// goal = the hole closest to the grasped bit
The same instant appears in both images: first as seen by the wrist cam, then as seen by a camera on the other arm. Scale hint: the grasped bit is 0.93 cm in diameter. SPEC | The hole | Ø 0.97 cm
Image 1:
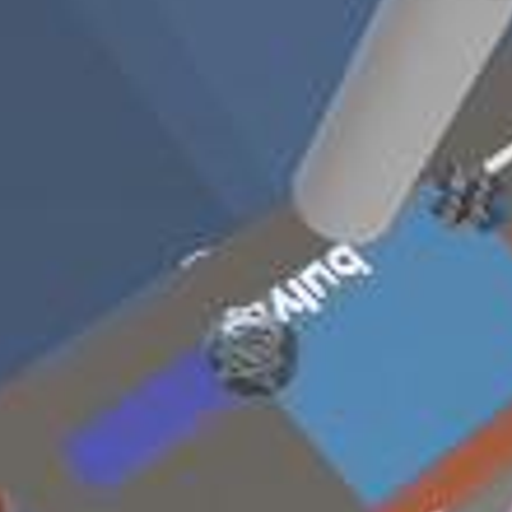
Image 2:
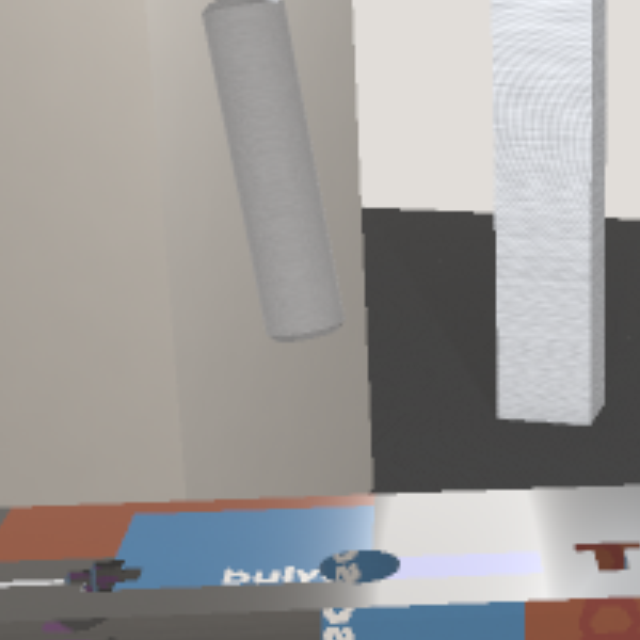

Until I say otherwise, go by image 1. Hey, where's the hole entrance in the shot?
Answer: (251, 350)
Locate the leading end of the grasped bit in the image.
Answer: (339, 203)
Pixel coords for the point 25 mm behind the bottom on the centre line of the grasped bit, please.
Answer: (427, 41)
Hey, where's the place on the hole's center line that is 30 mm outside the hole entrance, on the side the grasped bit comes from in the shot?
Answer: (273, 192)
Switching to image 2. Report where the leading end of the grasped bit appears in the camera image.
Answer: (307, 334)
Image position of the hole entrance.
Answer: (359, 566)
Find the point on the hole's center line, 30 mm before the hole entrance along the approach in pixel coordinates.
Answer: (348, 324)
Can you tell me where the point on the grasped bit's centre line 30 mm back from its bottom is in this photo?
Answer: (256, 74)
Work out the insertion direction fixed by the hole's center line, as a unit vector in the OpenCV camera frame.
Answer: [0.01, 0.95, 0.31]
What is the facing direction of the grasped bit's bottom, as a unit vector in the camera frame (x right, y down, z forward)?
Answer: [0.16, 0.96, 0.21]
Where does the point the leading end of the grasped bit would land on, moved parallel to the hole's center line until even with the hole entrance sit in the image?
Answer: (319, 555)
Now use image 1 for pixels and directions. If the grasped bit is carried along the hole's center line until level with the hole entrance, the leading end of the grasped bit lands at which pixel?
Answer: (311, 349)
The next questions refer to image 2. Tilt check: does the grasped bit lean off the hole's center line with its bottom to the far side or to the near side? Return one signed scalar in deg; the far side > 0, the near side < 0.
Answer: -7
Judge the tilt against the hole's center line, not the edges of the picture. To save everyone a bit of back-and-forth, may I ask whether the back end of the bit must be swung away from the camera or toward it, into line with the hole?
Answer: Toward
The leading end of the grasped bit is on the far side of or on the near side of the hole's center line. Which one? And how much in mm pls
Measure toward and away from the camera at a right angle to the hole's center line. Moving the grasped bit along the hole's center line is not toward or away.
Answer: far side, 4 mm
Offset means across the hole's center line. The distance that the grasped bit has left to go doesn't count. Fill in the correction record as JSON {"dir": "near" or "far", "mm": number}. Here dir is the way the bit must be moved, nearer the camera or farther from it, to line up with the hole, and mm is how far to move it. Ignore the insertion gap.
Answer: {"dir": "near", "mm": 4}
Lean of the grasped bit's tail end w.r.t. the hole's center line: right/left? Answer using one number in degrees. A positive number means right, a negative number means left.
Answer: -8
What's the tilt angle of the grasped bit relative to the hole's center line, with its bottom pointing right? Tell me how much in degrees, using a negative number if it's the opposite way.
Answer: 8
